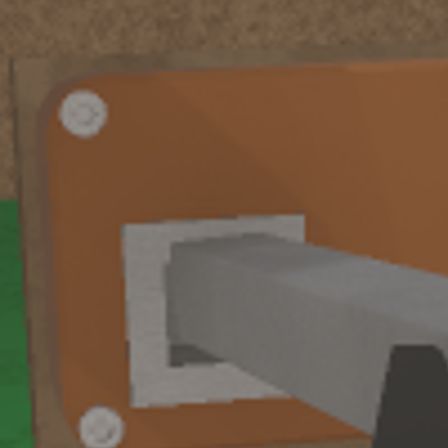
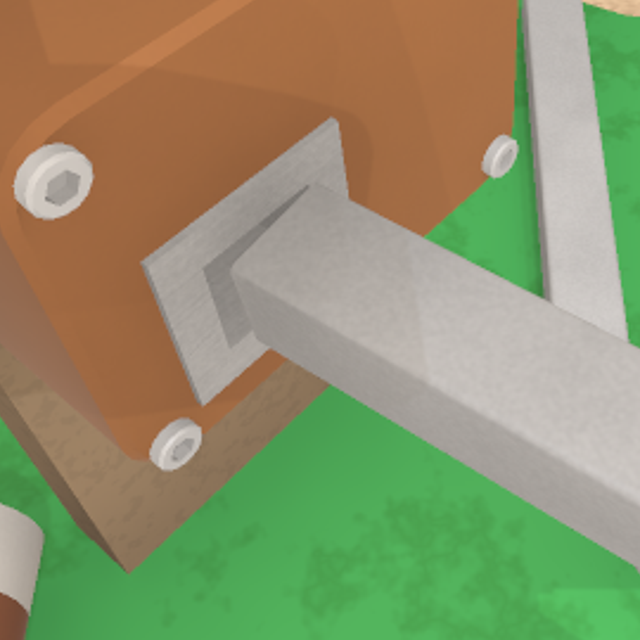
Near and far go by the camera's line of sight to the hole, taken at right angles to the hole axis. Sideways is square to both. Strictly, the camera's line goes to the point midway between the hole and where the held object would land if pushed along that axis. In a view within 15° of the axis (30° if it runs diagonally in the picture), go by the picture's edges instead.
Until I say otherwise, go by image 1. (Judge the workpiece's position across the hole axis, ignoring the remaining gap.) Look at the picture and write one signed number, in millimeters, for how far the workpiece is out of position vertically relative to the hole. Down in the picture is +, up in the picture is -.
-4.4 mm

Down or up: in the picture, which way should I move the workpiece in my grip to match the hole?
down

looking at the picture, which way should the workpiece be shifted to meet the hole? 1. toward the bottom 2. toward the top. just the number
1

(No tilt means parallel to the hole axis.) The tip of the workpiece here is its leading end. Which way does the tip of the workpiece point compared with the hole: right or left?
Left

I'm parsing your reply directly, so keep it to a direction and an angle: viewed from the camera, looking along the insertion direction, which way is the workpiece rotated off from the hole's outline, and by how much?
counterclockwise 3°

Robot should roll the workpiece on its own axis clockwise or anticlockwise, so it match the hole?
clockwise

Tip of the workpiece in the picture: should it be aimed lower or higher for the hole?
higher

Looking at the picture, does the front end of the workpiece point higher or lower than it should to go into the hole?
lower

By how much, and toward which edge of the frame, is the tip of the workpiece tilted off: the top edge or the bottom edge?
2° toward the bottom edge
